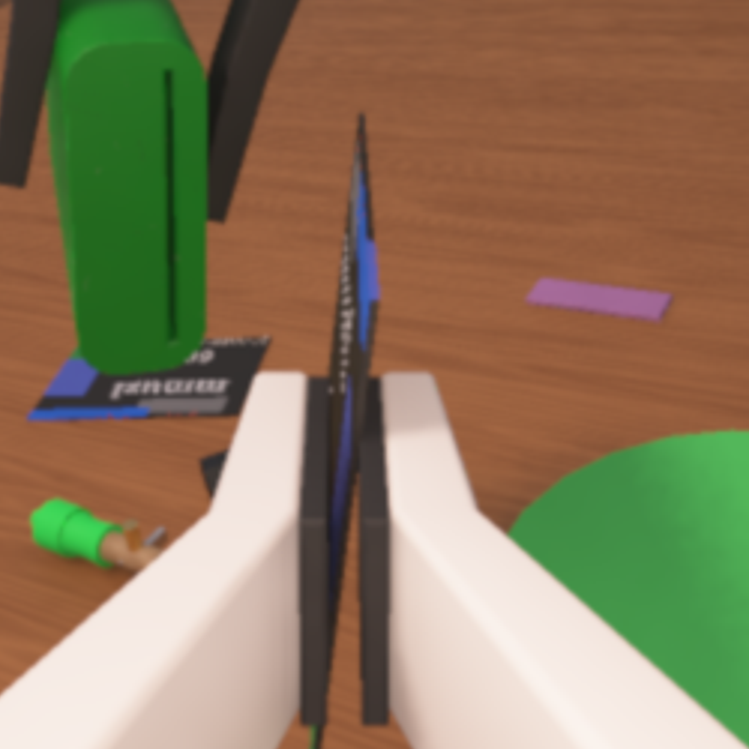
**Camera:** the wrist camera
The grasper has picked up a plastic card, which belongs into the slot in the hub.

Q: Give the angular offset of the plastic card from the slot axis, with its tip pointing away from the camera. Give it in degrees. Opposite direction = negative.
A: 17
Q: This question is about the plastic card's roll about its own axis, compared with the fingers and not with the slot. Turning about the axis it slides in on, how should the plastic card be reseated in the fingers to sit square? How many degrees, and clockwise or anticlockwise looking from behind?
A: 7 degrees anticlockwise
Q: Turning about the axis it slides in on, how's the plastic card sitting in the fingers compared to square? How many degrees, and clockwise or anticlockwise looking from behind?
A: 7 degrees clockwise
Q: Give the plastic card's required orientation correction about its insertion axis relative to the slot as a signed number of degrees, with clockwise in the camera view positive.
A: -5°
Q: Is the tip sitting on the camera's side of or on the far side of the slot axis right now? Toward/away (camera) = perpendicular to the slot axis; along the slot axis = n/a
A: far side
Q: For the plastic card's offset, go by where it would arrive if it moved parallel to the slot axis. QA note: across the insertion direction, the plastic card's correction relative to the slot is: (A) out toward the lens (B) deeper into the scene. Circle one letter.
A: A
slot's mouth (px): [171, 214]
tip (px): [342, 269]
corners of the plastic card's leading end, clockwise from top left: [358, 120], [363, 120], [328, 410], [323, 410]
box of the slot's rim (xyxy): [165, 78, 176, 338]
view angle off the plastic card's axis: 19°
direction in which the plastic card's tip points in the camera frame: [0.00, -0.24, 0.97]
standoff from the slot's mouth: 23.7 mm
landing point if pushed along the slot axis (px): [307, 205]
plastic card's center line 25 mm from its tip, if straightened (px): [388, 354]
